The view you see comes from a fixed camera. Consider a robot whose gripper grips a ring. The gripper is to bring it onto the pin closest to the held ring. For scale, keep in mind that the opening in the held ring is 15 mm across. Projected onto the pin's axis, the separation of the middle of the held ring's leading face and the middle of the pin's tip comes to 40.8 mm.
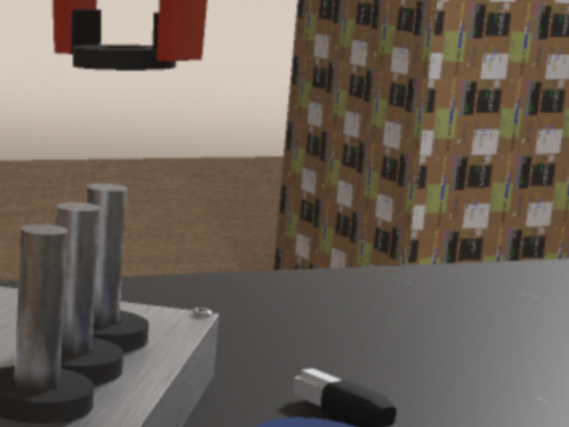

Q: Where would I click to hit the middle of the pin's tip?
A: (107, 187)
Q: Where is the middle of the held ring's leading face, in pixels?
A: (123, 67)
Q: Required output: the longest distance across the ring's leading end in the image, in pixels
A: 103 px
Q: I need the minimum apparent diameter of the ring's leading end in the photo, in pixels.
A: 7 px
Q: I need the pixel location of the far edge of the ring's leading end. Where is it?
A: (124, 63)
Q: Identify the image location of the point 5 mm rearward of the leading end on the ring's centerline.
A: (124, 52)
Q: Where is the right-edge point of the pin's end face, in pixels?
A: (127, 188)
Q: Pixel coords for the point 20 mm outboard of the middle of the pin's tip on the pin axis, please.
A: (110, 129)
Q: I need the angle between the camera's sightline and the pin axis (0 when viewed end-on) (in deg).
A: 80°
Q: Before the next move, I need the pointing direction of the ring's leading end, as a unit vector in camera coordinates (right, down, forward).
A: [0.00, 0.98, 0.20]
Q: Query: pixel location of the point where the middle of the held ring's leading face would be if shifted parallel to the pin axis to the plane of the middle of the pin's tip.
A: (116, 186)
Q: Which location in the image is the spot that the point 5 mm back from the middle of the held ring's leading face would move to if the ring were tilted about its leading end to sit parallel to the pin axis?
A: (124, 52)
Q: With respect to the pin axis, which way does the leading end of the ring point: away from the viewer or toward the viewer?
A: Toward
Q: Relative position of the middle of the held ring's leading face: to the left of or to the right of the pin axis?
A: Right
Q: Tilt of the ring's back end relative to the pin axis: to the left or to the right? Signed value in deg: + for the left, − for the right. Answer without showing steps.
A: 2
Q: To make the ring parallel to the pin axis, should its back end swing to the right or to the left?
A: Right
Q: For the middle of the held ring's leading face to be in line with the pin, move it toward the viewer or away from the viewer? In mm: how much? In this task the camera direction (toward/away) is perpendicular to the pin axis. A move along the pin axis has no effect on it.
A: Can't tell exactly from this view: somewhere between 7 mm toward and 7 mm away. A closer look or another angle would help.
